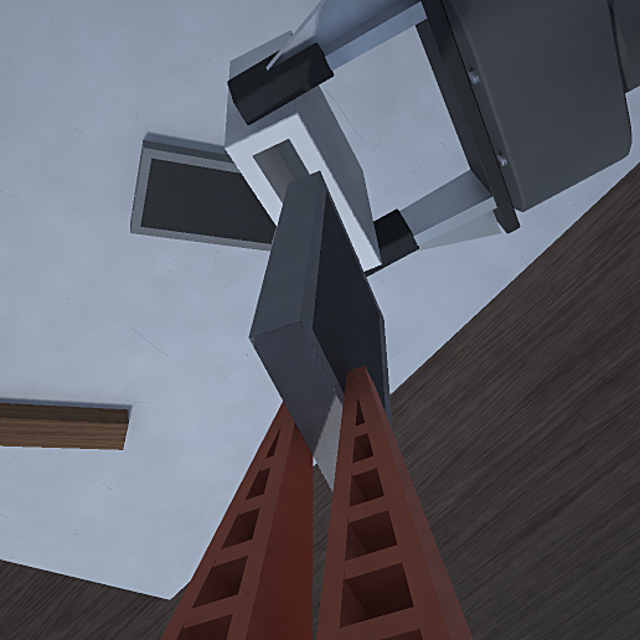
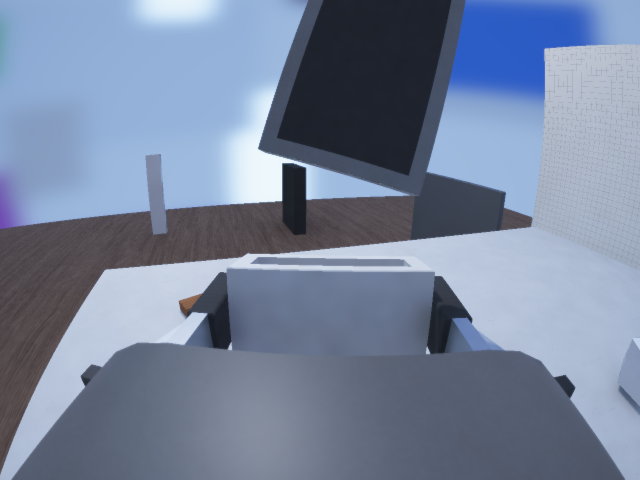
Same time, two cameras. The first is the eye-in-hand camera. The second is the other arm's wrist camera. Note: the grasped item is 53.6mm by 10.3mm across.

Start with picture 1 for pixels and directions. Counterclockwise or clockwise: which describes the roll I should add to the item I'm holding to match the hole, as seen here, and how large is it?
Counterclockwise, 3°.
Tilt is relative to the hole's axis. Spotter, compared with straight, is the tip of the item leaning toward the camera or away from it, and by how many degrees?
Away from the camera, 15°
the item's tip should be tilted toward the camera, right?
yes
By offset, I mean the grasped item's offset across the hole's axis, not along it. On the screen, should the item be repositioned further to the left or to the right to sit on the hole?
It should be repositioned further to the left.
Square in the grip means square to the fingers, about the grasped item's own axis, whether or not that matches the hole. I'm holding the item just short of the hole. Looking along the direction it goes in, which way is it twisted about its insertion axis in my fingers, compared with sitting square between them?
Clockwise
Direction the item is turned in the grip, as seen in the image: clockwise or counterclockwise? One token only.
clockwise
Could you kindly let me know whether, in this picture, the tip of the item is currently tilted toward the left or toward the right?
The tip is tilted toward the right.
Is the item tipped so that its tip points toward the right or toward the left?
Its tip points toward the right.
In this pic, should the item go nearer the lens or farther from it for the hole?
Farther
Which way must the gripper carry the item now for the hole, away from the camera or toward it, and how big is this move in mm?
Away from the camera, 5.1 mm.
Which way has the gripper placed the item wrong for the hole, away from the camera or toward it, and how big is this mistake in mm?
Toward the camera, 5.1 mm.
